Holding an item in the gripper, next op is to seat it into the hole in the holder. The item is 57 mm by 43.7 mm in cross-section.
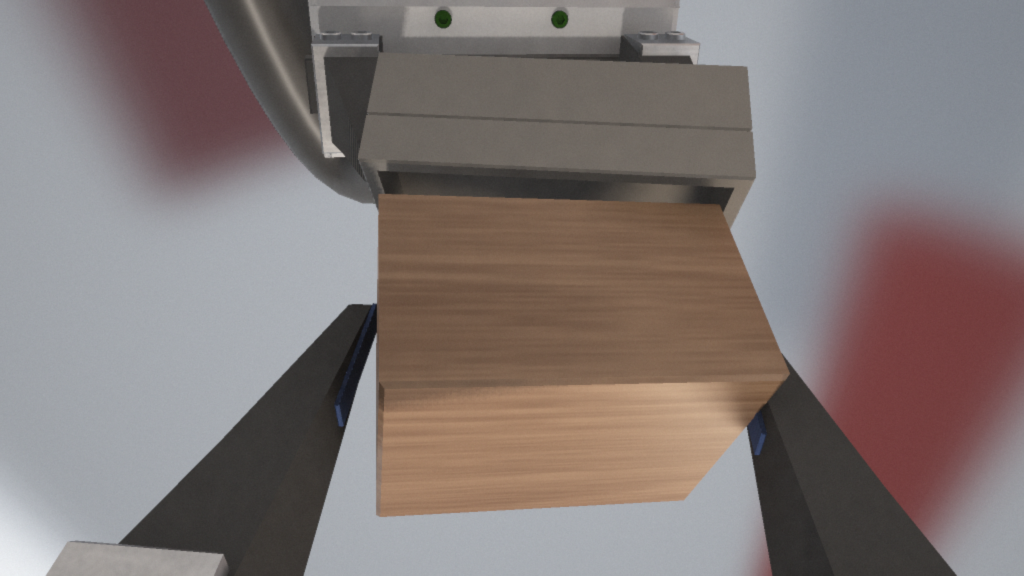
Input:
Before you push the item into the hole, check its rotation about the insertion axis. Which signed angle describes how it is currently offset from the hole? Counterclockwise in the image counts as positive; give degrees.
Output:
-11°

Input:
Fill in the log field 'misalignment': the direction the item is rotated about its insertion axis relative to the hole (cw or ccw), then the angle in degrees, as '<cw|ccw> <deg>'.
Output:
cw 11

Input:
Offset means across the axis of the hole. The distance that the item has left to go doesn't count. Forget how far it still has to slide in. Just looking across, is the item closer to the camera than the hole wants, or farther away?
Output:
closer

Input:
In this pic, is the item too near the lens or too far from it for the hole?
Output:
Too near

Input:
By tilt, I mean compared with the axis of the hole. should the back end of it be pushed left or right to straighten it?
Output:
left

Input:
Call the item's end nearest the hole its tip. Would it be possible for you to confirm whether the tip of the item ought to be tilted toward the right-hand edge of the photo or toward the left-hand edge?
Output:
It ought to be tilted toward the right-hand edge.

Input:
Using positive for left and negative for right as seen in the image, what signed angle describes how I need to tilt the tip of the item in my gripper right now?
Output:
-11°

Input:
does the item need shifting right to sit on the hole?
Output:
yes

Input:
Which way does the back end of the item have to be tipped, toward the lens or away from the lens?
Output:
Away from the lens

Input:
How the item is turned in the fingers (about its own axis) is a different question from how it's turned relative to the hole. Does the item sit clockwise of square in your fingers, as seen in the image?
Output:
Yes

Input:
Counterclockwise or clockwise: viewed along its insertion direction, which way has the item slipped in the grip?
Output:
It has slipped clockwise in the grip.

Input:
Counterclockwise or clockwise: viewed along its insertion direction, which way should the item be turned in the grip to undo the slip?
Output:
It should be turned counterclockwise in the grip.
